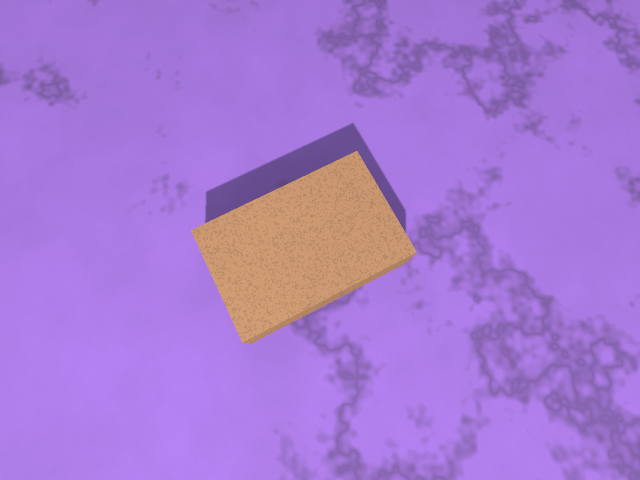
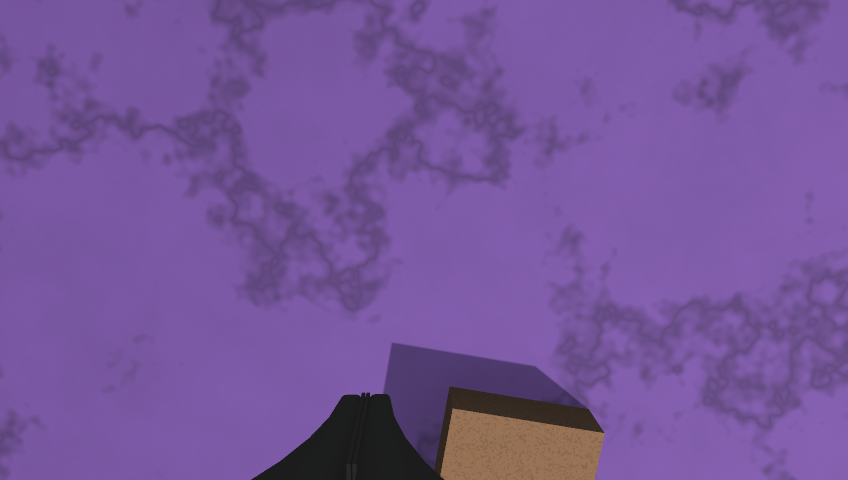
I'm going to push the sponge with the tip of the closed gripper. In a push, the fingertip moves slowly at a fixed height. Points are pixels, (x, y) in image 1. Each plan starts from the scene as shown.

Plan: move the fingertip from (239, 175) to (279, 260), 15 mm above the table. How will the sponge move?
It slides, and turns counterclockwise by about 25° (seen from above).

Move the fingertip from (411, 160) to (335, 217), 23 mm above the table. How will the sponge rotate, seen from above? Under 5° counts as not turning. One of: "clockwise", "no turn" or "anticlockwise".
no turn

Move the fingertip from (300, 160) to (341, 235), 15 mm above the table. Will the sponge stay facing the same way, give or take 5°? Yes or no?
No

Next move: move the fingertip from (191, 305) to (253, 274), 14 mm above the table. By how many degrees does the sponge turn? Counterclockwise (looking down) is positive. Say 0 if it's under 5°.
0

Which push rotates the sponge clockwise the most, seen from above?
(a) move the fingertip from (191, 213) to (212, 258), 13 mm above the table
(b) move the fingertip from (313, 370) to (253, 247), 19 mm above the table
(b)
